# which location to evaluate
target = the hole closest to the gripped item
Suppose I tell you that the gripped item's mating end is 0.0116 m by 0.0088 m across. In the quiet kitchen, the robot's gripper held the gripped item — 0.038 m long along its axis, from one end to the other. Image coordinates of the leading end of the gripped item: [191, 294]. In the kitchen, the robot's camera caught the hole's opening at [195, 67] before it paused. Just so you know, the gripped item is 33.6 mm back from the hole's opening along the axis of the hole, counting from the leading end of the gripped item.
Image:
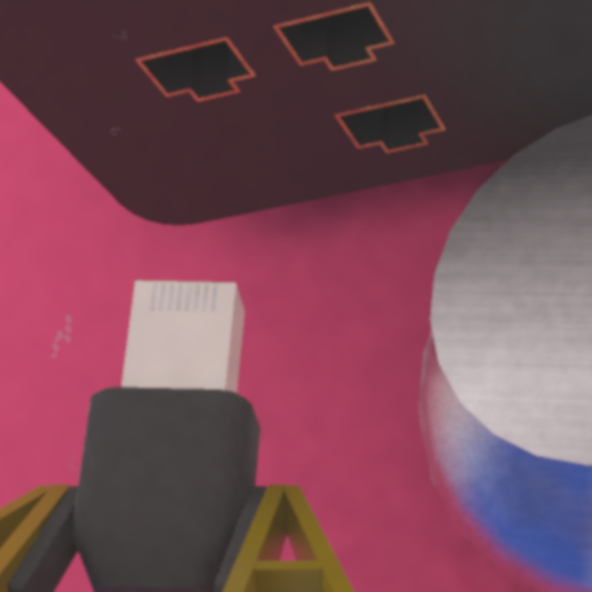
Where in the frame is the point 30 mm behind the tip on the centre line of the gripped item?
[163, 534]

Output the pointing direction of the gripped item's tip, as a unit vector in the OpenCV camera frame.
[0.03, -0.93, 0.38]

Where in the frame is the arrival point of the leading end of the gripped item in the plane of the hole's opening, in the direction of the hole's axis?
[209, 63]

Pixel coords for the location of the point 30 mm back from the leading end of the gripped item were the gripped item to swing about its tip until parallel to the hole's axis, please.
[172, 532]

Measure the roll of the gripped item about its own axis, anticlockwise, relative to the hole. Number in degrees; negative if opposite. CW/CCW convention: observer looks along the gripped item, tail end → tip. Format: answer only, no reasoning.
-18

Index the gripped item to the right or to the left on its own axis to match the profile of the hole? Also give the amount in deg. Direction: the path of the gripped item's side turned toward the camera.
Left, 18 degrees

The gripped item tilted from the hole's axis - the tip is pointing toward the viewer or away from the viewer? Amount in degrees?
Toward, 2 degrees

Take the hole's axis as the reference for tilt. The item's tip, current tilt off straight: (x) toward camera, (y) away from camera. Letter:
x

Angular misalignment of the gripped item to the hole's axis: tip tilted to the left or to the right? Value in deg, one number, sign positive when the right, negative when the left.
2

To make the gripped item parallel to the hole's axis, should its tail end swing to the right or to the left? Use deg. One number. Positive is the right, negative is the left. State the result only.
2

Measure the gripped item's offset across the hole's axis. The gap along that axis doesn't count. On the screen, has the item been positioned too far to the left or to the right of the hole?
It has been positioned too far to the right.

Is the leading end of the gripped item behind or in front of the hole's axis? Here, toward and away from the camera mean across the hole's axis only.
In front

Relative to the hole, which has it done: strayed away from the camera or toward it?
toward
